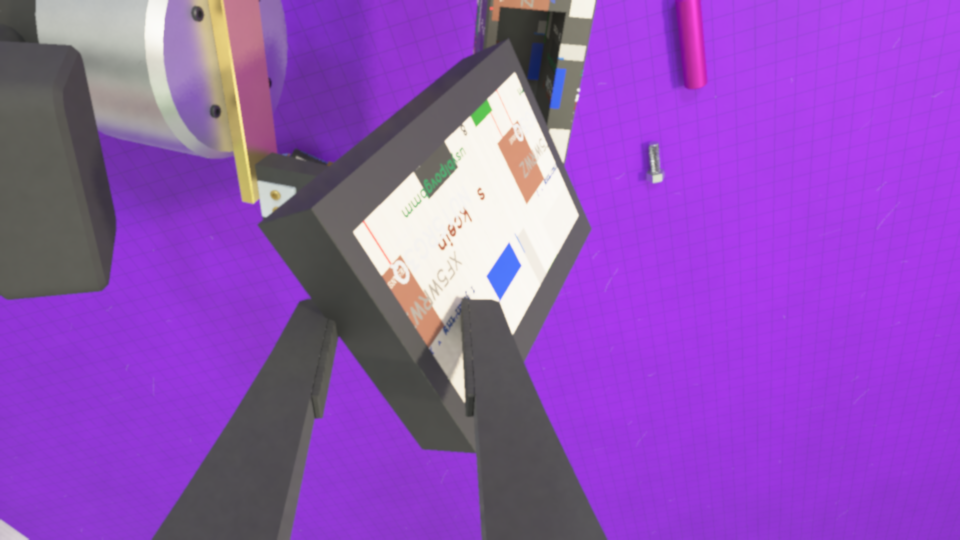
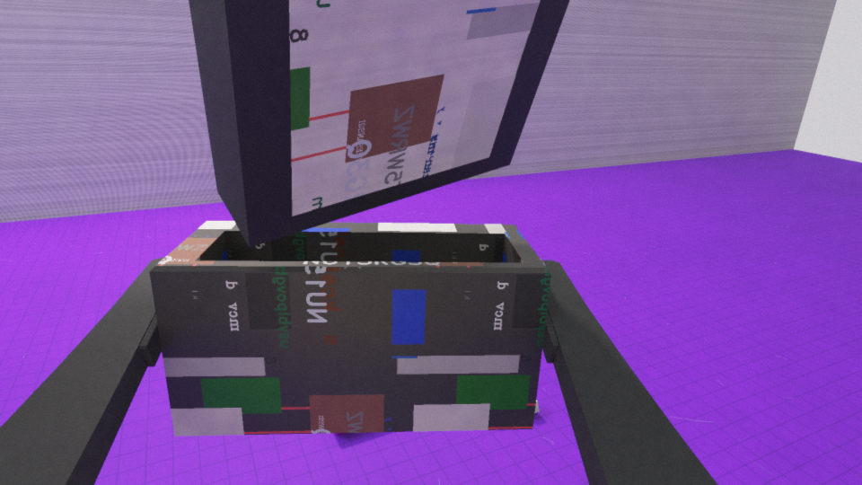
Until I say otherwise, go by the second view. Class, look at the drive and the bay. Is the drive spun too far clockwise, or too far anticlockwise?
anticlockwise
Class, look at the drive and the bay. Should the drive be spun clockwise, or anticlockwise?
clockwise
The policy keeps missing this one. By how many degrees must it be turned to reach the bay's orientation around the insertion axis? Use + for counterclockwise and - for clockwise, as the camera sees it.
-33°
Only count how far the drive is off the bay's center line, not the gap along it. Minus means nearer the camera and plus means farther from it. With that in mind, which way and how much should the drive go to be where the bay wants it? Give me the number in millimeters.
-2 mm
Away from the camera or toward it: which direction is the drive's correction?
Toward the camera.
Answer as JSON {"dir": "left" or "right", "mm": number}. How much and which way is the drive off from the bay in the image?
{"dir": "right", "mm": 3}
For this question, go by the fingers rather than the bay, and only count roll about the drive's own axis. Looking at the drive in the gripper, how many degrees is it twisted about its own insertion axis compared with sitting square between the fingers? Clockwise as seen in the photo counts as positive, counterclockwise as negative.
-33°
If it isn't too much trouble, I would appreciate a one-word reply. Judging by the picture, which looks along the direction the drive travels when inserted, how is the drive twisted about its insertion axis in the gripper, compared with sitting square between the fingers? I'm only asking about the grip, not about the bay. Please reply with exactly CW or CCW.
CCW
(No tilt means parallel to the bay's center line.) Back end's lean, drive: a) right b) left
a
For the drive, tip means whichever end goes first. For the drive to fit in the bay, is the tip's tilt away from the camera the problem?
Yes
